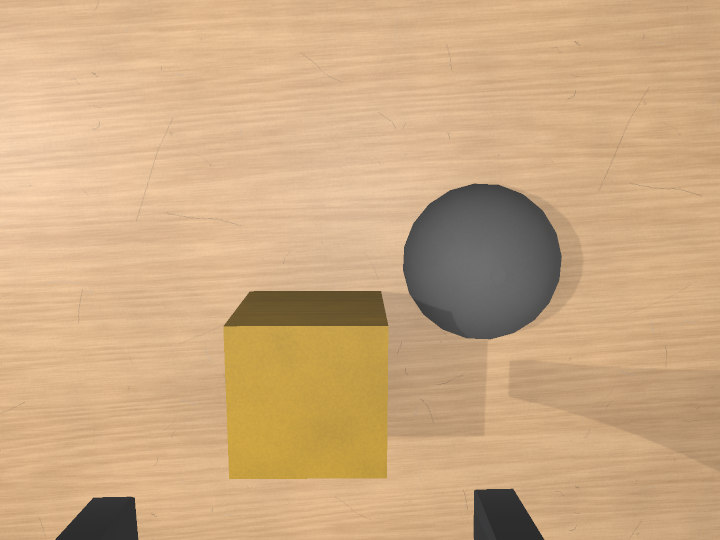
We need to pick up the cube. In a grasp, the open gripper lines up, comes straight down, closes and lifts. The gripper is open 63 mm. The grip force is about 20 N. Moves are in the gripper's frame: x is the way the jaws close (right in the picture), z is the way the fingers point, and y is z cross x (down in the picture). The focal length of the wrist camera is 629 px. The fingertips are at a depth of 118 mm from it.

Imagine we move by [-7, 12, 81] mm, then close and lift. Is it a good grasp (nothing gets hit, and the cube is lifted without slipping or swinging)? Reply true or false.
true

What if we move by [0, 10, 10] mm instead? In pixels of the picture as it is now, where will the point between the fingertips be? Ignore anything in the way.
[310, 531]
